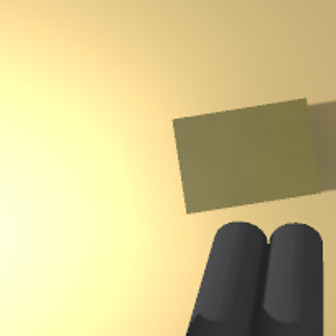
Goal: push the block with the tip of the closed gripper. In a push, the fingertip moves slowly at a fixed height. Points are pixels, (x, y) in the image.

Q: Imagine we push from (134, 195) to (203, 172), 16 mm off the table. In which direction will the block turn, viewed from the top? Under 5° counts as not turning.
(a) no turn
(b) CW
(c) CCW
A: a
